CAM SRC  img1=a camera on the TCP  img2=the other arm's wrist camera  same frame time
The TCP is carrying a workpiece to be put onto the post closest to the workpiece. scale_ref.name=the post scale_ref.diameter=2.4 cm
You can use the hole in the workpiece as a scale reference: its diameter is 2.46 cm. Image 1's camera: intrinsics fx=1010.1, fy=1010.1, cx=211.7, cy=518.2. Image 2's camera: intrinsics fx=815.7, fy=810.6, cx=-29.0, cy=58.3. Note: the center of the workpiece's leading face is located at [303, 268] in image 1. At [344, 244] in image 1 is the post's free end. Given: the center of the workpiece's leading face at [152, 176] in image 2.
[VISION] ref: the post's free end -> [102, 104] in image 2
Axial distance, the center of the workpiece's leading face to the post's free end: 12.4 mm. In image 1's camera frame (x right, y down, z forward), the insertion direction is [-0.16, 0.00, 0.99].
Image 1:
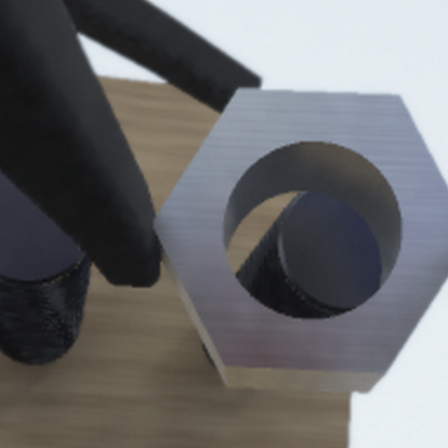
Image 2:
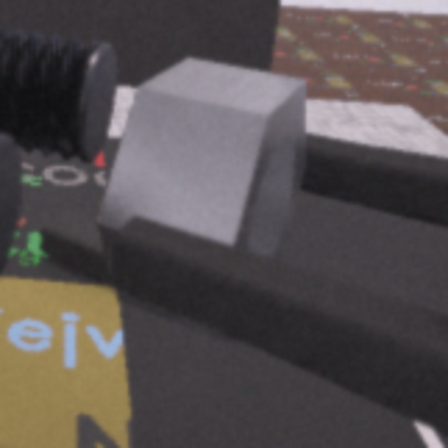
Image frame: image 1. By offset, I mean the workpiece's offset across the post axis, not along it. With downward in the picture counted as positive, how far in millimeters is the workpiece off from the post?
+7.7 mm
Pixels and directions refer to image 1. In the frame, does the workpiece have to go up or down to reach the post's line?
It has to go up in the frame.
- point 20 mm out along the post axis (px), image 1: [382, 208]
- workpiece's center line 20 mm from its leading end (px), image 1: [312, 231]
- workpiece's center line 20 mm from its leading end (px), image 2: [269, 208]
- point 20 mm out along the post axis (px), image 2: [211, 122]
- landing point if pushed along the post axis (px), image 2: [84, 162]
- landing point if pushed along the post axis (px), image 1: [285, 286]
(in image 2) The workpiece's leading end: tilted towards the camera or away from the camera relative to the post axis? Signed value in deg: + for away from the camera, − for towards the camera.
10
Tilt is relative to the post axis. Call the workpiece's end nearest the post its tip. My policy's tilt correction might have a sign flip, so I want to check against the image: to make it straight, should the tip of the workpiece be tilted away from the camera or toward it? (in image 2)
The tip should be tilted toward the camera.
